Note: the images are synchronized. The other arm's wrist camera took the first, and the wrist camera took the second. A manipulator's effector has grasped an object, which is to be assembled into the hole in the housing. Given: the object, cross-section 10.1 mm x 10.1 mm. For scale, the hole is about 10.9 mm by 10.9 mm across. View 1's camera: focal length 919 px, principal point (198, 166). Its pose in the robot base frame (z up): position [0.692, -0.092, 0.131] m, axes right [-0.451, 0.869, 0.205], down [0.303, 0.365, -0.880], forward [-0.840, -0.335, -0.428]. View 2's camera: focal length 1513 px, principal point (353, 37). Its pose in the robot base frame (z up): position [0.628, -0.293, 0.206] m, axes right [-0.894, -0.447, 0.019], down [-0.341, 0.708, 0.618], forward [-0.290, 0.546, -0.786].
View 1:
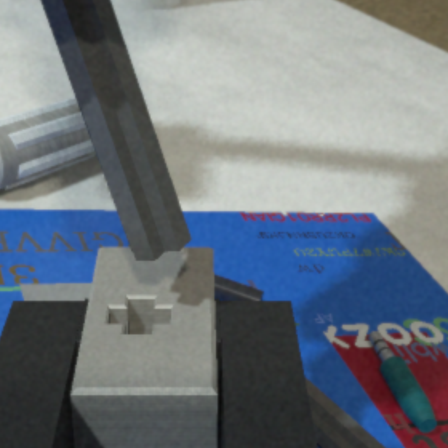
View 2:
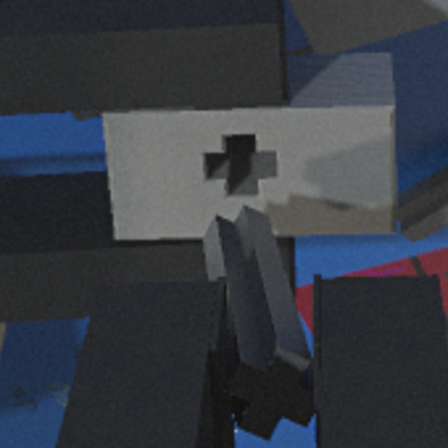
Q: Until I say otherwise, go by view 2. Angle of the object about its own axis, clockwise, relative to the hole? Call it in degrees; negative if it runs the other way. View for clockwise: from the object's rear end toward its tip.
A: 30
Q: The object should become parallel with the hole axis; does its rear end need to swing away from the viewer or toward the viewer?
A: away
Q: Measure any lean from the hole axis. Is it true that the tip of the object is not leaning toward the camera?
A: Yes
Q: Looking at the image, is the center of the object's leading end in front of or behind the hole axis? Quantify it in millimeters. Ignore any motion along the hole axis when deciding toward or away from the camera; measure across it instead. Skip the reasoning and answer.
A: behind, 4.0 mm
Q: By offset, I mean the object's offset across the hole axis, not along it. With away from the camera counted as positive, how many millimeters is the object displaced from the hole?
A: 4.0 mm
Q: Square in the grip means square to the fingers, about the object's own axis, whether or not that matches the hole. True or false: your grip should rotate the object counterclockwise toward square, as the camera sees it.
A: True
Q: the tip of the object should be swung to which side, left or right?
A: right
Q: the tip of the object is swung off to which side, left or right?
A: left
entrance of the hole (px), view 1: (139, 314)
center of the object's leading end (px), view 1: (161, 246)
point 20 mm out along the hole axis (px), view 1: (136, 213)
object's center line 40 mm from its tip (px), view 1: (82, 20)
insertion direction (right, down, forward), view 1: [0.00, 0.90, 0.43]
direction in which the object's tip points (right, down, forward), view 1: [0.30, 0.91, 0.30]
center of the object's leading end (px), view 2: (240, 239)
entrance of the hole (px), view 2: (241, 167)
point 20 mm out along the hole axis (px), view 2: (235, 241)
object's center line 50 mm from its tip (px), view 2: (267, 365)
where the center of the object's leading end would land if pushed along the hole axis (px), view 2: (244, 190)
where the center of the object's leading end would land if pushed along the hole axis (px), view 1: (163, 313)
